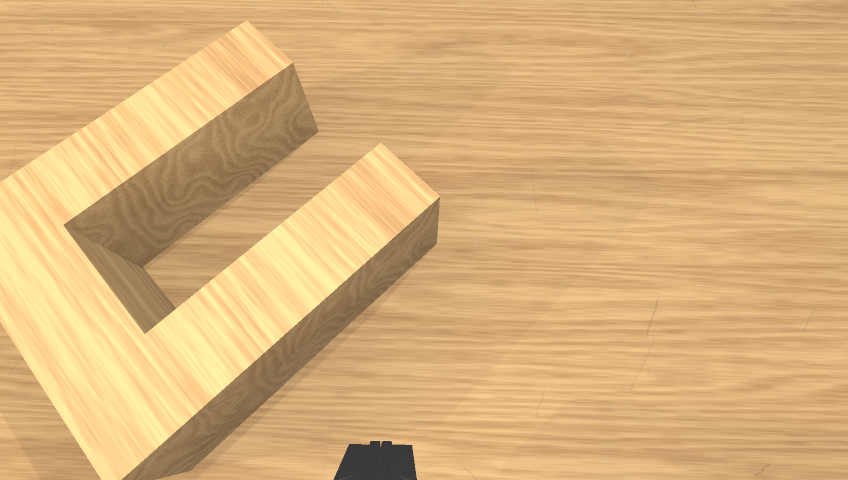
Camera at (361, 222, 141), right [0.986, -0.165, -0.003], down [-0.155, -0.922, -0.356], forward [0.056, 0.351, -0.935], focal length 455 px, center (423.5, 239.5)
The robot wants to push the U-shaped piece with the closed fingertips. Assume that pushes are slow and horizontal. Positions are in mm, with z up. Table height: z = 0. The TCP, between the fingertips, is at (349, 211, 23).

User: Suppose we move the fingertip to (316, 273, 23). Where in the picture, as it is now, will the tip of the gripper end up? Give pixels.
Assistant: (236, 248)

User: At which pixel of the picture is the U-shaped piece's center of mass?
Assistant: (202, 248)

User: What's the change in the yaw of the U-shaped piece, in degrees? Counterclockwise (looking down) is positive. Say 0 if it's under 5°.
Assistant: 9
